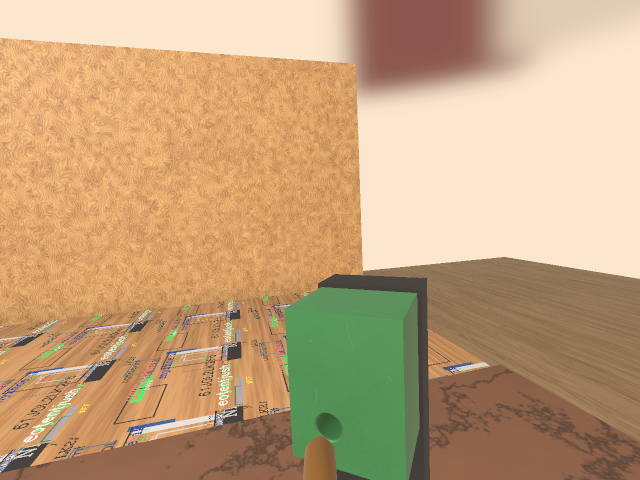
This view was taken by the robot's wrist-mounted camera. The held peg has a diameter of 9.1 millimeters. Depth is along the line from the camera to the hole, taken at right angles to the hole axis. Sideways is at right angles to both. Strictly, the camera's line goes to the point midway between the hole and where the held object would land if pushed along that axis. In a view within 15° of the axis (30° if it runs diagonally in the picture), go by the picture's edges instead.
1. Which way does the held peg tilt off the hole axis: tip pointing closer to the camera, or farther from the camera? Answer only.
Farther
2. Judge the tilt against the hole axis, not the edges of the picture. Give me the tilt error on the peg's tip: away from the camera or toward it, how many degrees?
Away from the camera, 18°
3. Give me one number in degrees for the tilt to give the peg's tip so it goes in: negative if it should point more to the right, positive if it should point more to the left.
-18°
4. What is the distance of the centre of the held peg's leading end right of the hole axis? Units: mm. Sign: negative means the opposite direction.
-0.1
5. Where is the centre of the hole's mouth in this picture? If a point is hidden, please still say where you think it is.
(328, 427)
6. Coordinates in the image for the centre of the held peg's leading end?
(319, 441)
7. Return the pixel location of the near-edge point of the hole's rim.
(334, 417)
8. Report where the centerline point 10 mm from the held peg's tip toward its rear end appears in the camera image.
(319, 463)
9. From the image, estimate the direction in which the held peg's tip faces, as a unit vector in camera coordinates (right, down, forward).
[0.00, 0.00, 1.00]
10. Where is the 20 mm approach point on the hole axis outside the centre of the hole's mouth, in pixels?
(300, 473)
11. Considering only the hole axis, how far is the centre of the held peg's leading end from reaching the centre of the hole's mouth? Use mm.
7.0 mm
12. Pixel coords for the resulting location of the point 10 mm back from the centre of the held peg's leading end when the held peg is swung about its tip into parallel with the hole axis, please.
(305, 465)
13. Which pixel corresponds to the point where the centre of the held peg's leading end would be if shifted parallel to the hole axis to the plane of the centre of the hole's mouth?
(328, 427)
